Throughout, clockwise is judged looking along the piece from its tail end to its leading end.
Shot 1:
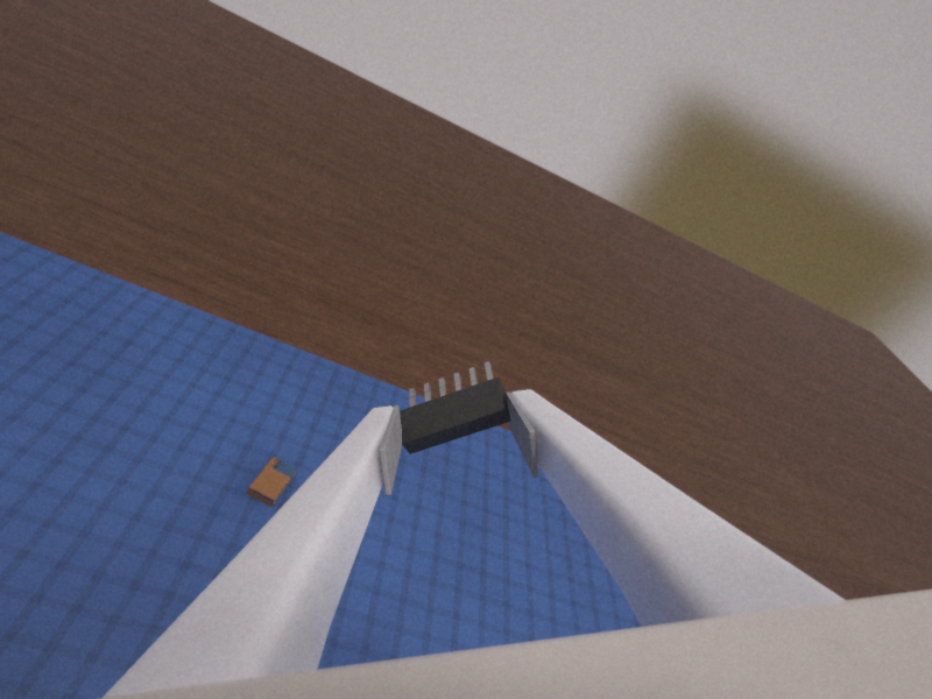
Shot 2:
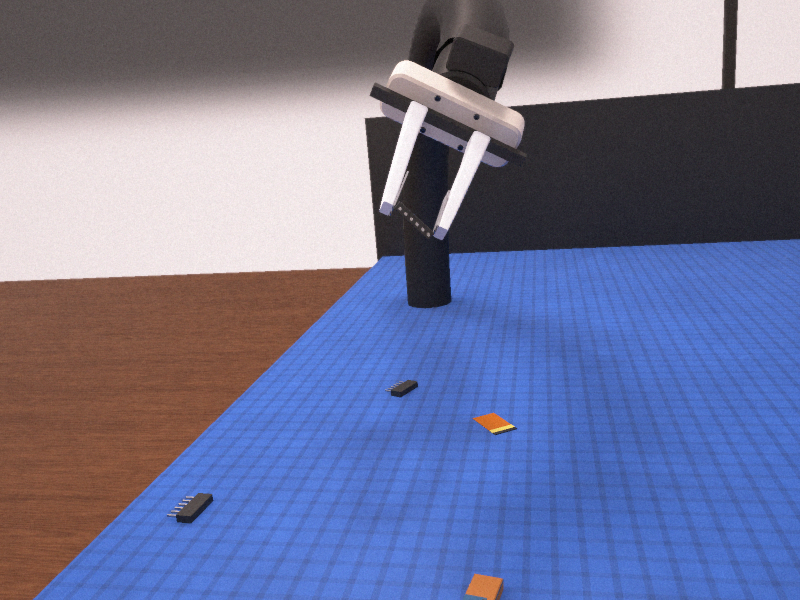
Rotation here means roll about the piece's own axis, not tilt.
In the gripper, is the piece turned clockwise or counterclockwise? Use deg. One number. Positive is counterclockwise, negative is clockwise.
18.0

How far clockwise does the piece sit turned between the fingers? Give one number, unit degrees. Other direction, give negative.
-18.0
